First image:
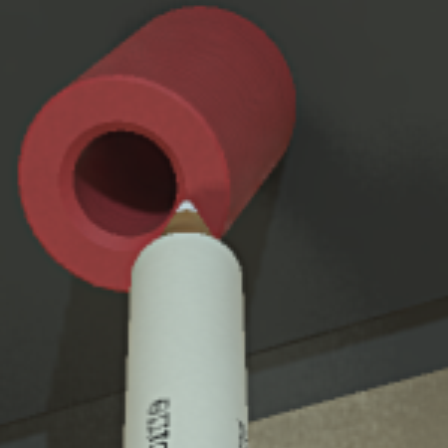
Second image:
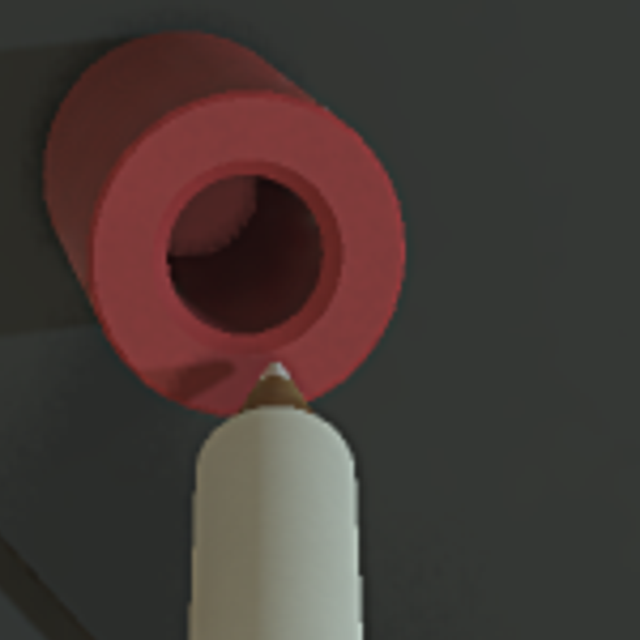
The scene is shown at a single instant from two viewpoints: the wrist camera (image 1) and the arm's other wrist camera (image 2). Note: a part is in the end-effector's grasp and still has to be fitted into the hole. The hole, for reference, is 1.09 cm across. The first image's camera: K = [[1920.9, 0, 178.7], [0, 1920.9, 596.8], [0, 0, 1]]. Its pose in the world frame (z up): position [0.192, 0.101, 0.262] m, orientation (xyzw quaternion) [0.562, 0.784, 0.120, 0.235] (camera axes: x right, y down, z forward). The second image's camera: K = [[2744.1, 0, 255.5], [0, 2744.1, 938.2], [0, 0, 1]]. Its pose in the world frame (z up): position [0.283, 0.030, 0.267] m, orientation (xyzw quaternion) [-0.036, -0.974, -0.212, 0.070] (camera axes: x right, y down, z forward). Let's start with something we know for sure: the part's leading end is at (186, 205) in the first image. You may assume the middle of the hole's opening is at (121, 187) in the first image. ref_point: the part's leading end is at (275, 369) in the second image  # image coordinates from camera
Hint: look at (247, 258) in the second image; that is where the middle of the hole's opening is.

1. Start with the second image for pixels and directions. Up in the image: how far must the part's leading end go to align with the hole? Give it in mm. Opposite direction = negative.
7.1
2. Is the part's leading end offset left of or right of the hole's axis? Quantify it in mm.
1.5 mm right
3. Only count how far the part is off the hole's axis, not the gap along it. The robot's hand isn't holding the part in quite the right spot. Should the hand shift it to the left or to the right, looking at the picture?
It should shift it to the left.
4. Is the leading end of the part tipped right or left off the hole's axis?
Right
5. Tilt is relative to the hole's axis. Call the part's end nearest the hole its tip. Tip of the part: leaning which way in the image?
Right
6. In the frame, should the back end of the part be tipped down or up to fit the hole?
up
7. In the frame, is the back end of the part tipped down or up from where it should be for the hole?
down
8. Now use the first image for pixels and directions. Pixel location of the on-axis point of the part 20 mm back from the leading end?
(186, 315)
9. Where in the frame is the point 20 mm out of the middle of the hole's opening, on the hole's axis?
(65, 246)
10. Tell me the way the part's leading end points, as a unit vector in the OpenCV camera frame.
[0.00, -0.65, 0.76]
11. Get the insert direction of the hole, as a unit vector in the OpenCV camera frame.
[0.23, -0.45, 0.86]
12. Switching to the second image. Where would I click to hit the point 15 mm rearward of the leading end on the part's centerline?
(275, 484)
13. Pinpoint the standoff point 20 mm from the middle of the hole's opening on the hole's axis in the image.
(295, 318)
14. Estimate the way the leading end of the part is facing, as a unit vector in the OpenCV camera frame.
[0.00, -0.65, 0.76]
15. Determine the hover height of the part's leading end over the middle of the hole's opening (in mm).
2.4
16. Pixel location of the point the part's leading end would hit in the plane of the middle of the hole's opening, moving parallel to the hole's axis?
(269, 361)
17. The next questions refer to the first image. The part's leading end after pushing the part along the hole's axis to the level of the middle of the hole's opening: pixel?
(192, 199)
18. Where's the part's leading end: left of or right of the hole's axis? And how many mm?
7.3 mm right
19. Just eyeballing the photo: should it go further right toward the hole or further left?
It should go further left.
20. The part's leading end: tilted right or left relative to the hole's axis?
Left
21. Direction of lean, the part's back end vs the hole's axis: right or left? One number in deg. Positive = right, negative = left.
13.0
